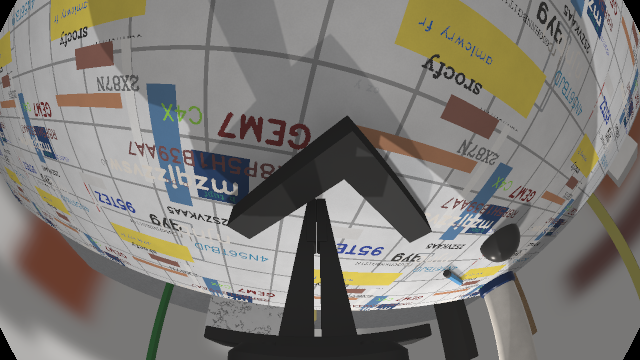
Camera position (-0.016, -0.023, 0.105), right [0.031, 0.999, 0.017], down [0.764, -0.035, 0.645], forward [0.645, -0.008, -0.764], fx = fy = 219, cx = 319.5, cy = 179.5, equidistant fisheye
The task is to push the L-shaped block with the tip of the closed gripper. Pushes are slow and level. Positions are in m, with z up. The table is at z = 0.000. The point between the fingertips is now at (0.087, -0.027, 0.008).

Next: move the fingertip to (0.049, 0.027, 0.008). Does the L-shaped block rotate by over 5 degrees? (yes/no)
no

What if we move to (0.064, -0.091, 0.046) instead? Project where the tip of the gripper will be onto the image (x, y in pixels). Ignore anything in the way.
(192, 229)

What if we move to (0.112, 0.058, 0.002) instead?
(423, 215)
